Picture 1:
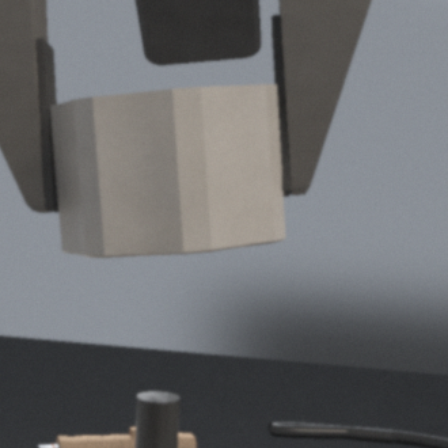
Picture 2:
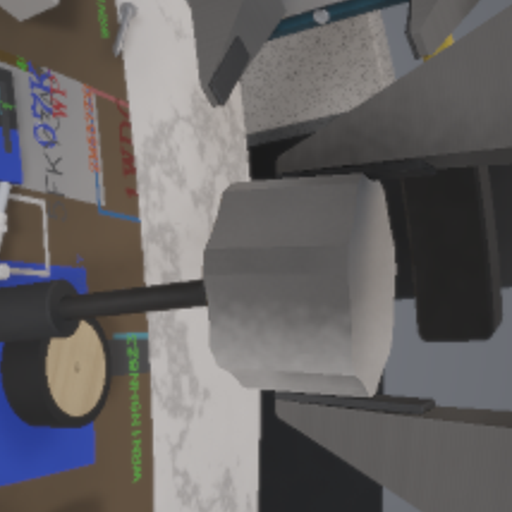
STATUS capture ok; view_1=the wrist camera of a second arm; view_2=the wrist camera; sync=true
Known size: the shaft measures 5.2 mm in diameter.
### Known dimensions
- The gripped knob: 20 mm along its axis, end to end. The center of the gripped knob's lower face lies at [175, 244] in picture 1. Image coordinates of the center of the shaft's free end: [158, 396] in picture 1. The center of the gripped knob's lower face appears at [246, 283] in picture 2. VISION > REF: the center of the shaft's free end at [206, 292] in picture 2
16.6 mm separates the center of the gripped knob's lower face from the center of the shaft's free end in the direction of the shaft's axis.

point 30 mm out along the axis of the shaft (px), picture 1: [168, 147]
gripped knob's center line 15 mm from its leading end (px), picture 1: [167, 134]
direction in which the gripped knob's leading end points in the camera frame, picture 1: [0.08, 0.99, 0.11]
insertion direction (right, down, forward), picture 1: [-0.03, 0.99, 0.13]
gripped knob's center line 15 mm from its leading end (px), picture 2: [340, 284]
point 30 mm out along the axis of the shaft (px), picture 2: [361, 274]
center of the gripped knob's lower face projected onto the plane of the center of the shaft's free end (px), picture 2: [153, 294]
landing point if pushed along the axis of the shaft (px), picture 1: [170, 362]

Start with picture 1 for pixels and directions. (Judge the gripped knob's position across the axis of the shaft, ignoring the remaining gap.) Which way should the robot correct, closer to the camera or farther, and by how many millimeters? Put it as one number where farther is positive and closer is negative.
-19.7 mm

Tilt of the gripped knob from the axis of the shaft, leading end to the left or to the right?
right

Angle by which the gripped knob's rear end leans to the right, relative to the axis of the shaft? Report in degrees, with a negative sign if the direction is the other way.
-6

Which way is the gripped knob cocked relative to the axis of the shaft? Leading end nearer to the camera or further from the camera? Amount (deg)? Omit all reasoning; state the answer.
1° nearer
